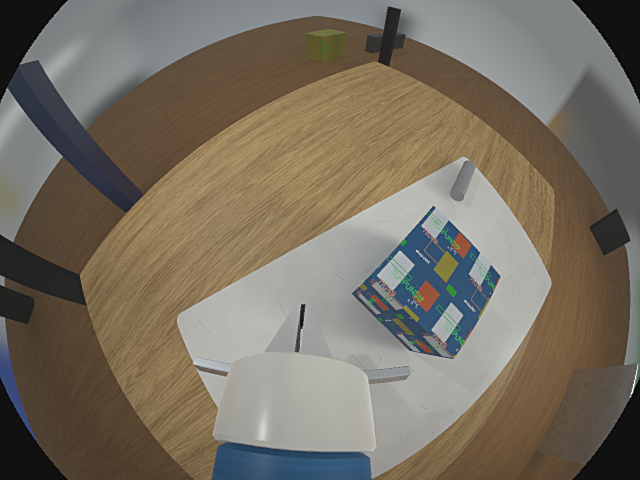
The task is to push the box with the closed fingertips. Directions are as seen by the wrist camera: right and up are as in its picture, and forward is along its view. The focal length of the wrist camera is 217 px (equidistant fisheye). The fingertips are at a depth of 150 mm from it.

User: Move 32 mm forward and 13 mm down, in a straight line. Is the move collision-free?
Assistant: Yes
